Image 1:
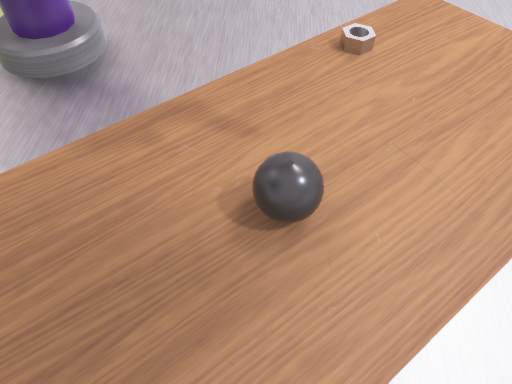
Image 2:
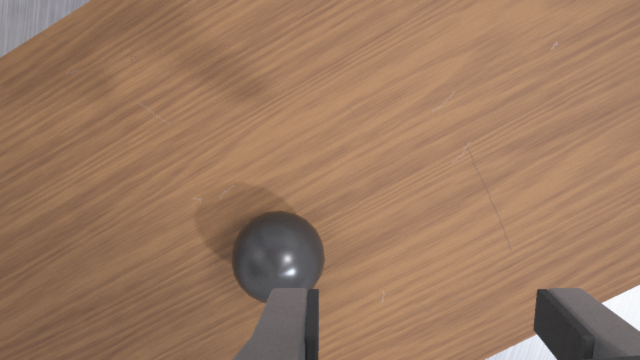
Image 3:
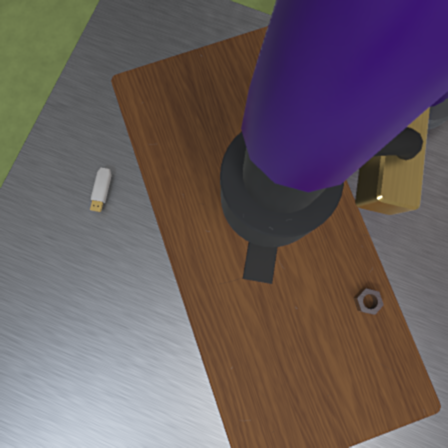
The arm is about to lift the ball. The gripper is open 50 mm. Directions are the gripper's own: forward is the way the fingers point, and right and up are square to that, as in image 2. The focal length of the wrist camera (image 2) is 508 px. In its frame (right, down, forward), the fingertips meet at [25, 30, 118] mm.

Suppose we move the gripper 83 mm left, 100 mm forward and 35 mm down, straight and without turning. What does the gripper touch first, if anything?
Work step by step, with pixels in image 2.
Path of the gripper's tip: [426, 309] to [191, 277]
Height above the table: 114 mm to 14 mm
After 103 mm, a finger hits the ball at [288, 275].
Answer: The ball

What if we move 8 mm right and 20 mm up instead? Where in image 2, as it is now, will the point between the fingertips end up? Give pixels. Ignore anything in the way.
[467, 227]

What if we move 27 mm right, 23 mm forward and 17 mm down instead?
[502, 326]

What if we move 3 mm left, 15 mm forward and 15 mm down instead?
[403, 335]

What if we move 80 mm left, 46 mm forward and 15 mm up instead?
[145, 196]

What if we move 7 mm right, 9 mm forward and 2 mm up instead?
[448, 286]

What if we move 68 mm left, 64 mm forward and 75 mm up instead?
[187, 5]

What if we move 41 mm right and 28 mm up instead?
[616, 193]
